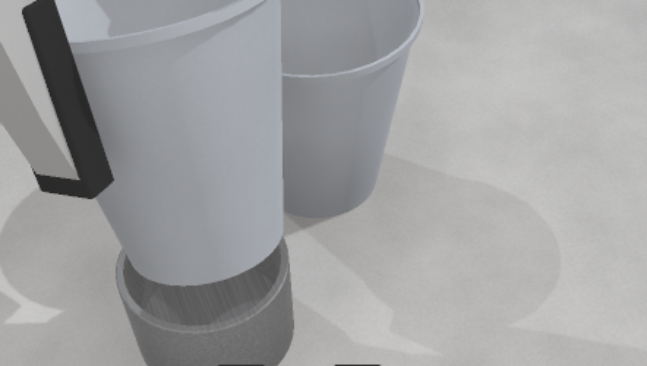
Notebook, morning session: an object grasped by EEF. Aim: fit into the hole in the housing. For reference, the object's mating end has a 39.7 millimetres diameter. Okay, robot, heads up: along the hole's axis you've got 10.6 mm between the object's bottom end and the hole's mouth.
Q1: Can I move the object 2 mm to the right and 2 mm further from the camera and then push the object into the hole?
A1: Not yet. That move goes the wrong way. Swing the object's top 3 degrees to the right and 15 degrees nearer to the camera, pivoting on its lower end. Shift the object 2 mm to the left and 2 mm further from the camera. Then slide it straight in.
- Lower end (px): (206, 238)
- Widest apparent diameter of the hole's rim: 159 px
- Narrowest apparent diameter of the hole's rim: 119 px
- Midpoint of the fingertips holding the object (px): (169, 111)
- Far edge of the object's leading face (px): (199, 200)
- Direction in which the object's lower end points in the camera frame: [0.14, 0.74, 0.65]
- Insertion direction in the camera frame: [0.04, 0.56, 0.83]
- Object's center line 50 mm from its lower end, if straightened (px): (172, 70)
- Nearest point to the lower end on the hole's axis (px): (196, 234)
